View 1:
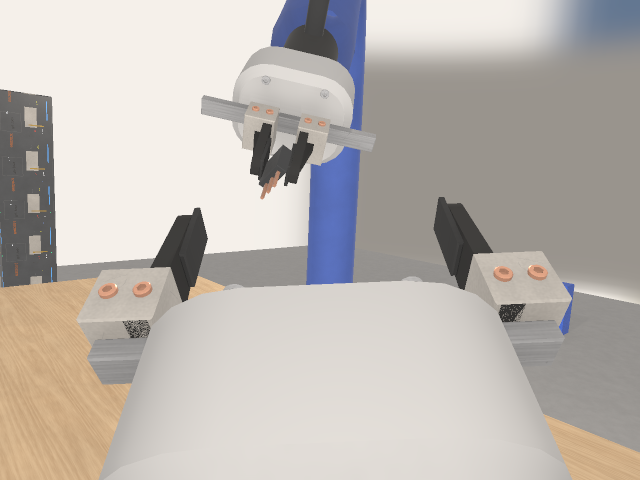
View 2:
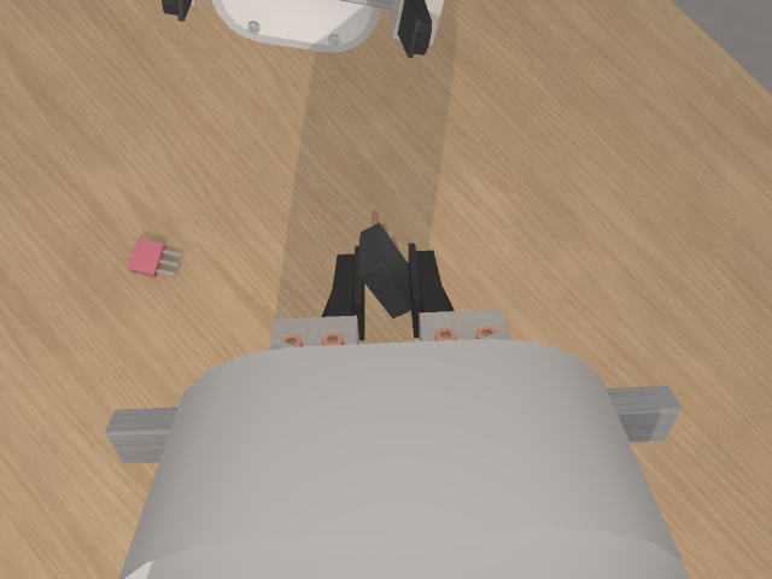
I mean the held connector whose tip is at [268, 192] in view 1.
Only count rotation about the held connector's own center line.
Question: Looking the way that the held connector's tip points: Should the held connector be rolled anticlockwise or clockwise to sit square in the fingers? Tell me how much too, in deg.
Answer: clockwise, 28 degrees

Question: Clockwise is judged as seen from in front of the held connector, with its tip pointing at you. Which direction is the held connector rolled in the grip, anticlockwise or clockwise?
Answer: clockwise
